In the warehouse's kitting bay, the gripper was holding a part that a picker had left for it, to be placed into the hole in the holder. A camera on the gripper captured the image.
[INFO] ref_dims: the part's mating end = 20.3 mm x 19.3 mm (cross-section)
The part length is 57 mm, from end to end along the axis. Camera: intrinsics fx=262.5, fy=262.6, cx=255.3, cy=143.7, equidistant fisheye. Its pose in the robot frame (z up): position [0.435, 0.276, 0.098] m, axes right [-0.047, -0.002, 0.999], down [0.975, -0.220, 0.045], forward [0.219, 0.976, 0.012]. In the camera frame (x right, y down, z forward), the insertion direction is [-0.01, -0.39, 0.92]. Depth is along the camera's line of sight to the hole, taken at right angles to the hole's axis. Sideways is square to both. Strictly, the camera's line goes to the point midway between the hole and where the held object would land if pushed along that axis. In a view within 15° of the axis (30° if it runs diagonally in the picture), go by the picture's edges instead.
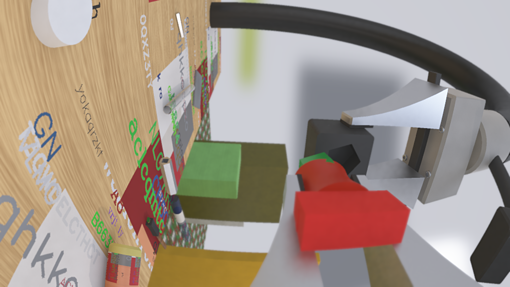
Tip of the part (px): (315, 171)
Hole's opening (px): (342, 161)
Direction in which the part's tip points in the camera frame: [-0.02, -0.22, 0.98]
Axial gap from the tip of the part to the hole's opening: 10 mm
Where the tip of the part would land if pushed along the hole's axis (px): (310, 161)
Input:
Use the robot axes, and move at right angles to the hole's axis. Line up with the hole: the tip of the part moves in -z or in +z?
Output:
+z
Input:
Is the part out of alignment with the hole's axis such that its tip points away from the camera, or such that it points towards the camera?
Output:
Away
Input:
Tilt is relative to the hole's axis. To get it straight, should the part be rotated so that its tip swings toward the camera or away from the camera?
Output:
Toward the camera
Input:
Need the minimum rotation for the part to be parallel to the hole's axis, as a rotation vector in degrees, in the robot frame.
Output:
[0, 0, 11]
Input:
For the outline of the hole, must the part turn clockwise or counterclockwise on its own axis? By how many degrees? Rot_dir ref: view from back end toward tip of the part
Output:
0°
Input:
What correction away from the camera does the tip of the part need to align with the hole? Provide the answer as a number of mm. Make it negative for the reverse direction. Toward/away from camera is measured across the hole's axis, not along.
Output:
10
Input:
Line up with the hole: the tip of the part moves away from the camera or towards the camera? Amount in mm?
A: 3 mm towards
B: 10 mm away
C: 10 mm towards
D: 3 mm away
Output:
B
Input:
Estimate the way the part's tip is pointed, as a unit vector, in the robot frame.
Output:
[0.00, 1.00, -0.02]
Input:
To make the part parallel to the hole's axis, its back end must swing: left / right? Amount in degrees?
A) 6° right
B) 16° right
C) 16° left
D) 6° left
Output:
D
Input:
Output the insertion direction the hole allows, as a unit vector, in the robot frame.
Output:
[-0.18, 0.98, -0.02]
